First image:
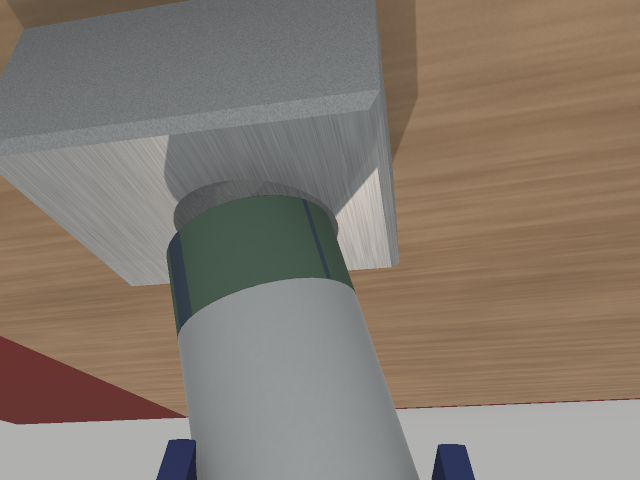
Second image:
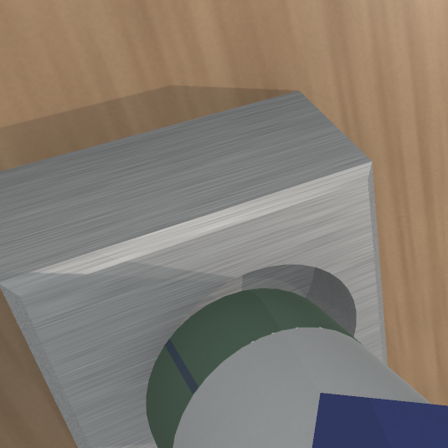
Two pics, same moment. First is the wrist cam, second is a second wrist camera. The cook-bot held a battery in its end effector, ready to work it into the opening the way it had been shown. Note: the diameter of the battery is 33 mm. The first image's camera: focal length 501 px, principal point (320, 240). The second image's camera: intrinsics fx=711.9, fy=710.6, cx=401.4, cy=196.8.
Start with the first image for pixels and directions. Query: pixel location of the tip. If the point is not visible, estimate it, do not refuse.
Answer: (251, 245)

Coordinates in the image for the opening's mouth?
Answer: (257, 229)

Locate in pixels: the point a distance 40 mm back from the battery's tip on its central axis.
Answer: (301, 452)

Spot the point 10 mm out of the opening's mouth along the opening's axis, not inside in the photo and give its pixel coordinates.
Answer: (253, 270)

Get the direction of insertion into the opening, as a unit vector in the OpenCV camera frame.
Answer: [0.02, -0.86, 0.51]

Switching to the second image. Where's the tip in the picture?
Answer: (250, 383)

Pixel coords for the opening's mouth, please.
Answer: (265, 349)

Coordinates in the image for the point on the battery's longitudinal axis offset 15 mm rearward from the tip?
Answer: (283, 427)

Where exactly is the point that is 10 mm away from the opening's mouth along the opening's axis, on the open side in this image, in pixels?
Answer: (287, 387)

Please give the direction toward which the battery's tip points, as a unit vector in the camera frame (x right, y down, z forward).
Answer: [-0.50, -0.22, 0.84]

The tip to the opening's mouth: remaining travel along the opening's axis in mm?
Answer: 6.9 mm

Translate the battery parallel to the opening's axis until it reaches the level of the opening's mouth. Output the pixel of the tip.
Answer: (236, 356)

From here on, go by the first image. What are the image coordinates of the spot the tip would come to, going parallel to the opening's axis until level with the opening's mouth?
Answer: (254, 216)

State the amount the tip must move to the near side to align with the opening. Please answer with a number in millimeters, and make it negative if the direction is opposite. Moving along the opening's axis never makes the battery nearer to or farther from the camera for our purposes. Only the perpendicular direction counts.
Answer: -5.1

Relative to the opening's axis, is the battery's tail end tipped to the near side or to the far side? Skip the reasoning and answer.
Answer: Near side

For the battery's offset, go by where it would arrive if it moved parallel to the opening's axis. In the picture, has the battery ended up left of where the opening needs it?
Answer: Yes

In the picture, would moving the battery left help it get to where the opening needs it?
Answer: No

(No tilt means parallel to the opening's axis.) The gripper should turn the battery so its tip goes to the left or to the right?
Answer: So the tip goes to the right.
